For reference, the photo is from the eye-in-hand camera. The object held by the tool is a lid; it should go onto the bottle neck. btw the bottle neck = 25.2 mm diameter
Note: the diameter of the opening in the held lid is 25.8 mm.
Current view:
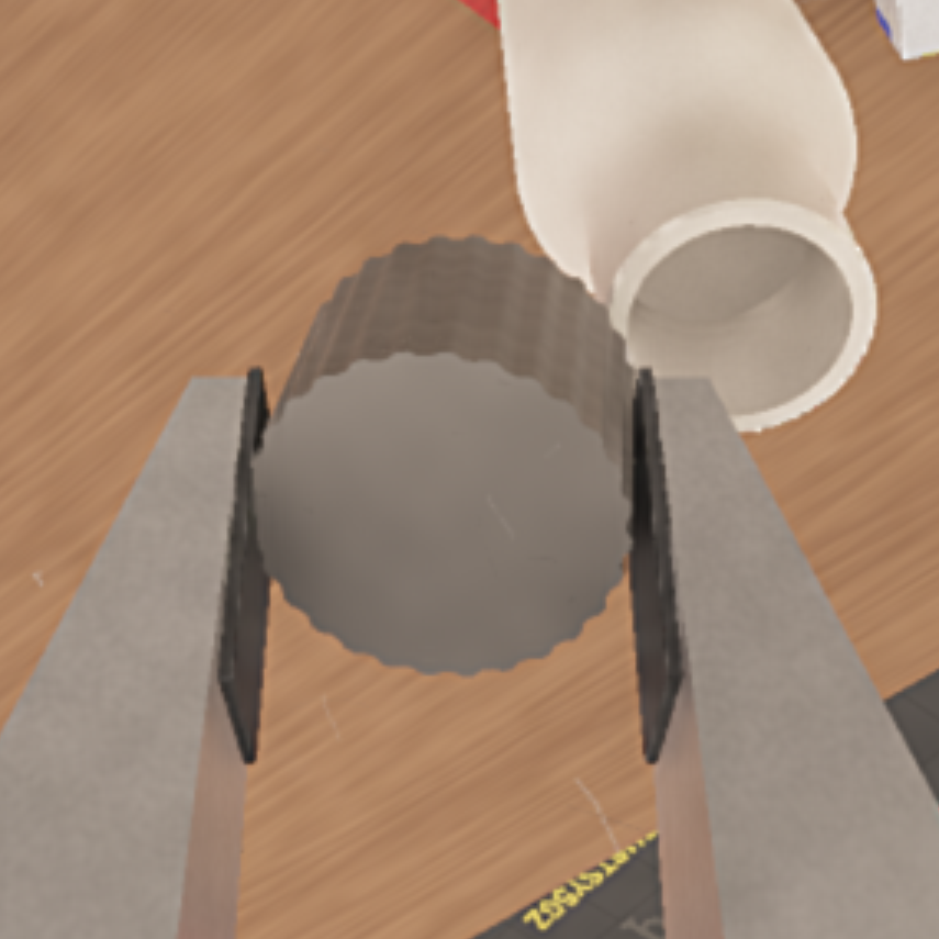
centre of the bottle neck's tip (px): (739, 324)
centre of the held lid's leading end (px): (466, 387)
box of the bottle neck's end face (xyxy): [608, 207, 871, 431]
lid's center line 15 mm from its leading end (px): (446, 479)
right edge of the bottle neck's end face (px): (872, 301)
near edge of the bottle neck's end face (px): (725, 209)
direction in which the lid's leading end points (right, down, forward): [0.12, -0.42, 0.90]
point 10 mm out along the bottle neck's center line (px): (760, 385)
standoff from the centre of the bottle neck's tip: 5.2 mm
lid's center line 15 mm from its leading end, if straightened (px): (469, 491)
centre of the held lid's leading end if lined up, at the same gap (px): (749, 354)
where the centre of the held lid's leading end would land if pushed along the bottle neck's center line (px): (465, 355)

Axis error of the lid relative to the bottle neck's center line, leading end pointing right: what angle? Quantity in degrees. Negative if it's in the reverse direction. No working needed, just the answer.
+6

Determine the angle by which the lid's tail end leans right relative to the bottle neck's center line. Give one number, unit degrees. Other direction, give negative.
-6

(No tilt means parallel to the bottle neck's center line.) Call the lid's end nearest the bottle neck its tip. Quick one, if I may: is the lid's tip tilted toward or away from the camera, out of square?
Away

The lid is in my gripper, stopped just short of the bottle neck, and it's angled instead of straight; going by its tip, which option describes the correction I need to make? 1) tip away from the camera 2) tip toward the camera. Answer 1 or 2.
2
